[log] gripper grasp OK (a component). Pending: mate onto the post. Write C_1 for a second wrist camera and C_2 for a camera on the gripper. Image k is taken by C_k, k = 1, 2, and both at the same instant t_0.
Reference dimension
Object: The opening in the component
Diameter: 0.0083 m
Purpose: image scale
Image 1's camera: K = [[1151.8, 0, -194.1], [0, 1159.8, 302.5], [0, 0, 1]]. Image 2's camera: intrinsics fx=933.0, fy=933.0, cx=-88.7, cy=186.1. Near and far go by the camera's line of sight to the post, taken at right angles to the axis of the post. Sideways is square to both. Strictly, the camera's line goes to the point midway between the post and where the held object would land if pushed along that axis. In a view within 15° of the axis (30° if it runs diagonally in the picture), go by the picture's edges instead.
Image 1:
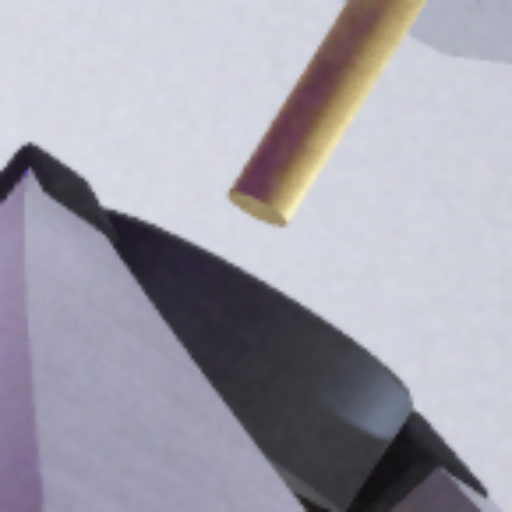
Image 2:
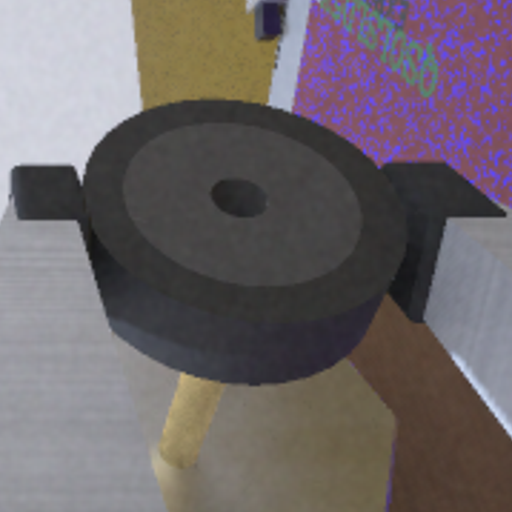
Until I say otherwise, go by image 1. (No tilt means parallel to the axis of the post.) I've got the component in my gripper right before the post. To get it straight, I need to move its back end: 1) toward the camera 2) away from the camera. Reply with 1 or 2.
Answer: 1
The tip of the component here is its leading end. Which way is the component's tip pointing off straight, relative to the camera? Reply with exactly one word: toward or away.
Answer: toward
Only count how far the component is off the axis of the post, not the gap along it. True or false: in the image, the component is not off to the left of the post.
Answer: True
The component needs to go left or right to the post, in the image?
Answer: Left
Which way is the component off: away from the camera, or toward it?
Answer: away
